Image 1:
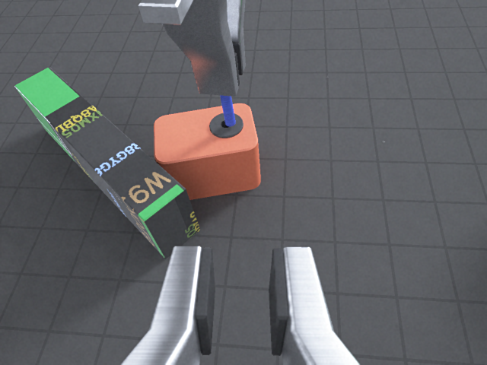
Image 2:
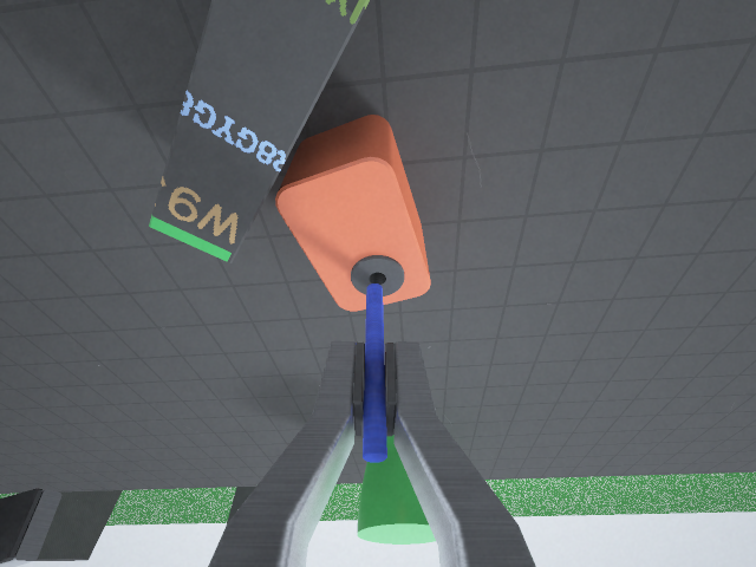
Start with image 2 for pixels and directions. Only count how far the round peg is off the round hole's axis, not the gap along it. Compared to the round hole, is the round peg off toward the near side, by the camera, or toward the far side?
Toward the far side, 2.8 mm.
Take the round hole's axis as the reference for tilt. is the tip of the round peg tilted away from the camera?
yes
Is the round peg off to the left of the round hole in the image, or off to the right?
It's off to the left.
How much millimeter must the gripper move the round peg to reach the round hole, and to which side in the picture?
1.0 mm to the right
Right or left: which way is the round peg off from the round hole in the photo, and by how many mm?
Left, 1.0 mm
